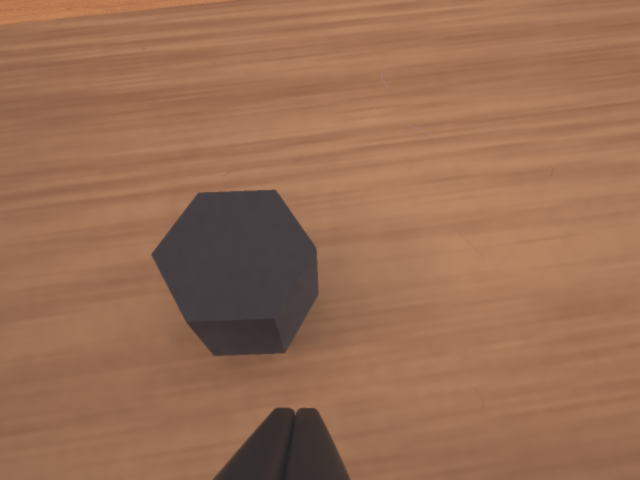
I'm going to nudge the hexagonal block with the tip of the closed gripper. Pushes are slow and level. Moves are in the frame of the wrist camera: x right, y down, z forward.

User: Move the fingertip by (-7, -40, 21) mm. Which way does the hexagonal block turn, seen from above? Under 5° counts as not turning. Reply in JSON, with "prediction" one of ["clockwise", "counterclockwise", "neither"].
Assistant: {"prediction": "counterclockwise"}

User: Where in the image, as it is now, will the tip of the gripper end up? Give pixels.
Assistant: (279, 282)

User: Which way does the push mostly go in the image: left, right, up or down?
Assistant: up

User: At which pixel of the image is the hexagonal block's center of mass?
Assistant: (243, 276)
